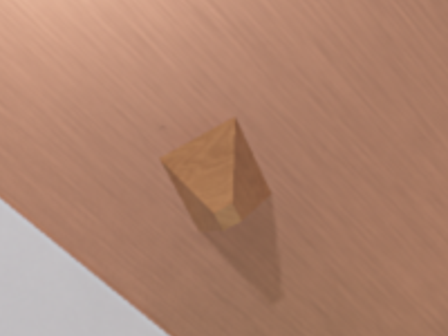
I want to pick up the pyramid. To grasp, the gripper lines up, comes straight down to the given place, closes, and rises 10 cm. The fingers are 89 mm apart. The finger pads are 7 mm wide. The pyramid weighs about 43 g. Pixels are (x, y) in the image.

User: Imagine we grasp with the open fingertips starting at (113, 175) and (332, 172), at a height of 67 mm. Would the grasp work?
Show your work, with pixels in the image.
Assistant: Way in: clear.
The fingers overlap it by 10 mm from their tips.
They meet a corner or a slope.
That's too steep for friction to hold.
Answer: No
